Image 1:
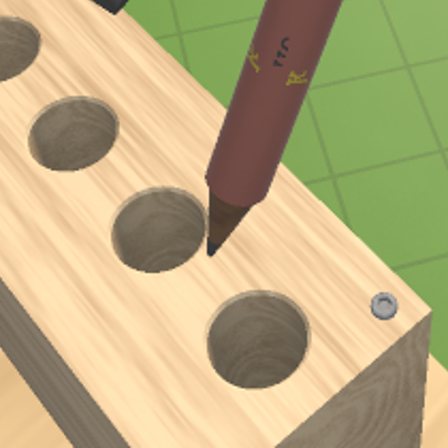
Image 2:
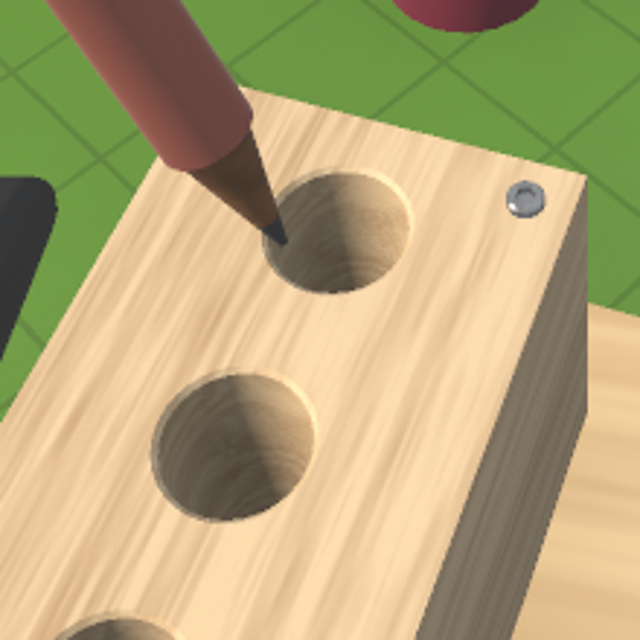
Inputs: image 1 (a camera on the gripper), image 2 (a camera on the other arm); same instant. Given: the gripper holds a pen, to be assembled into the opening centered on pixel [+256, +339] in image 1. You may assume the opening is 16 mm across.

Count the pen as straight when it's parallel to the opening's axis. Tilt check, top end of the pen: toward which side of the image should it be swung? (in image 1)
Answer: Left
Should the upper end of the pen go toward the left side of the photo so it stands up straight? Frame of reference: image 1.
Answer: Yes
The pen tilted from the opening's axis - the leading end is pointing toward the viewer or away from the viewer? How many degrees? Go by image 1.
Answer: Toward, 8 degrees
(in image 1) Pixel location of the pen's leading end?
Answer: [210, 254]
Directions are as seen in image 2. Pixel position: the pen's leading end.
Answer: [283, 242]
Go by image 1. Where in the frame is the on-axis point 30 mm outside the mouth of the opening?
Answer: [244, 236]
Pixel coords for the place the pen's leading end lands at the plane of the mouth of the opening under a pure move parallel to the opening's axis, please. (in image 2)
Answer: [301, 305]
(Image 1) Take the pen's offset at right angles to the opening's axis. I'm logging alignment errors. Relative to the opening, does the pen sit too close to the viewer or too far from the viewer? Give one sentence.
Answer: It sits too far from the viewer.
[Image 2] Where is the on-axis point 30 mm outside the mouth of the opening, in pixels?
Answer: [297, 59]
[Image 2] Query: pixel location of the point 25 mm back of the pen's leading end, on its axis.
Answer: [160, 67]
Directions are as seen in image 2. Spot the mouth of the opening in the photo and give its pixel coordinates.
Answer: [337, 228]
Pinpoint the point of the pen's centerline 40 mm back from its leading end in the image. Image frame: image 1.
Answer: [281, 61]
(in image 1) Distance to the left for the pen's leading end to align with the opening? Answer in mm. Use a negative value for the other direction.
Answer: -5
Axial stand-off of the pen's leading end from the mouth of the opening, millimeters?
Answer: 13 mm
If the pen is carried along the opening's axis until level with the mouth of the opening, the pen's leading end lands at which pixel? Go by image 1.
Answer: [216, 295]
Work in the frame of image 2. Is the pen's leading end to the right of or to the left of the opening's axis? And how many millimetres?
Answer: Left, 6 mm
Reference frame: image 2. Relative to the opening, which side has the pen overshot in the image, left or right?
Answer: Left
